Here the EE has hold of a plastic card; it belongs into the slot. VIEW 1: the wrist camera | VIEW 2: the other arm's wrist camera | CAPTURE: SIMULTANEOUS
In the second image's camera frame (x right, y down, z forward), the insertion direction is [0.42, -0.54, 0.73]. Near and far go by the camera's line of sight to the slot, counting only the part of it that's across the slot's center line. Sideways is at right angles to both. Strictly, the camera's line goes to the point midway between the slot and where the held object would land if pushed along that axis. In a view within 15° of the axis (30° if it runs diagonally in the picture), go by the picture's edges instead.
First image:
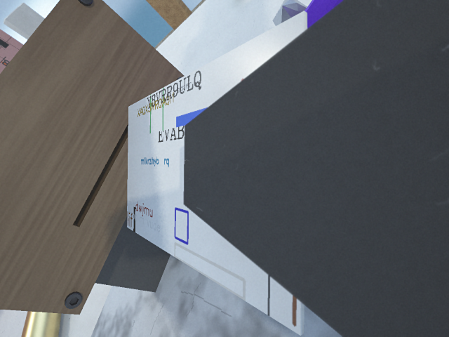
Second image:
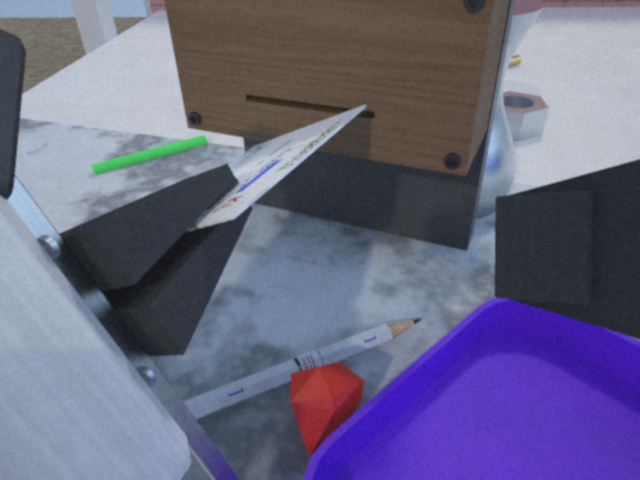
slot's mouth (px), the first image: (108, 166)
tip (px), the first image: (128, 166)
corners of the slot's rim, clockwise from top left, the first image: (133, 113), (138, 116), (79, 227), (72, 225)
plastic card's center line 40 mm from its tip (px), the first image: (171, 168)
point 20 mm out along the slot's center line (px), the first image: (125, 166)
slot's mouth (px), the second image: (306, 106)
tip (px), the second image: (306, 127)
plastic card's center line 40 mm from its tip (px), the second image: (252, 168)
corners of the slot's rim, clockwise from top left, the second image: (245, 94), (374, 112), (374, 119), (245, 100)
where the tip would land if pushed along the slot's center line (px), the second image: (313, 121)
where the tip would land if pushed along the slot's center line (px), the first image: (123, 166)
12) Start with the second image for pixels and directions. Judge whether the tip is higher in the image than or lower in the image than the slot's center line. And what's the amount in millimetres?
lower, 6 mm
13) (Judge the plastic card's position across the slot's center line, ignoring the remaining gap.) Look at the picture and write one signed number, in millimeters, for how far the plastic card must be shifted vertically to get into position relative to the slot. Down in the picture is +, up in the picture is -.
-6 mm
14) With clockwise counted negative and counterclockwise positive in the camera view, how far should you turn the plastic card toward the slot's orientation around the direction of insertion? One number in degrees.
-26.5°
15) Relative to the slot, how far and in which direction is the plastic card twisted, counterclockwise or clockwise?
It's twisted 26.5° counterclockwise.
